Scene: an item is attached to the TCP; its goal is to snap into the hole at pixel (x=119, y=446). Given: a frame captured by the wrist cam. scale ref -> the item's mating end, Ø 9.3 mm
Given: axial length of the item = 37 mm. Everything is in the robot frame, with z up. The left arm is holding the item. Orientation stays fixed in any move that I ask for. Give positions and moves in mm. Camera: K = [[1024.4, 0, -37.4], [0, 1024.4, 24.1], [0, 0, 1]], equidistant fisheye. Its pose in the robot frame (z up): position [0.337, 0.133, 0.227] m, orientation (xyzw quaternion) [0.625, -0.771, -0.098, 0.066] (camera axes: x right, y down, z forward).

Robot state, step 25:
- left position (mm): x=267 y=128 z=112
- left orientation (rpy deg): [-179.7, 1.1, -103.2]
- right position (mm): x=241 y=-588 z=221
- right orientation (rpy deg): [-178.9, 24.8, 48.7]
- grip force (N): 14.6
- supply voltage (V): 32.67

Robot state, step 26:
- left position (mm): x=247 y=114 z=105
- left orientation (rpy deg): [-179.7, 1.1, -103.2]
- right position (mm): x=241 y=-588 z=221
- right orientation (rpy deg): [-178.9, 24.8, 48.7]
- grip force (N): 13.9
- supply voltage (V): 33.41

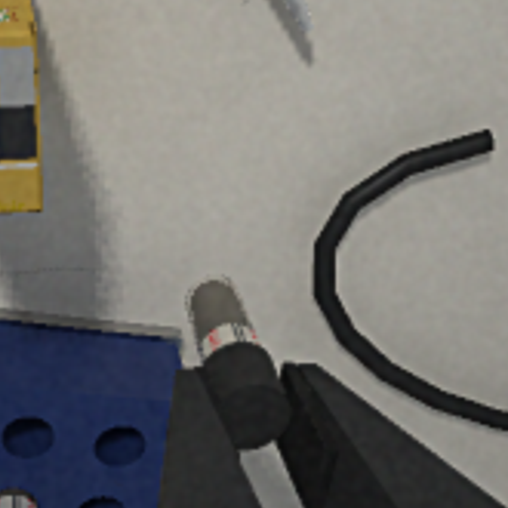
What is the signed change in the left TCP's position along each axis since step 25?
x=-20 y=-14 z=-7

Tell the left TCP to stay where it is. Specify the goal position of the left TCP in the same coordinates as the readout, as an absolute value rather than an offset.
x=247 y=114 z=105
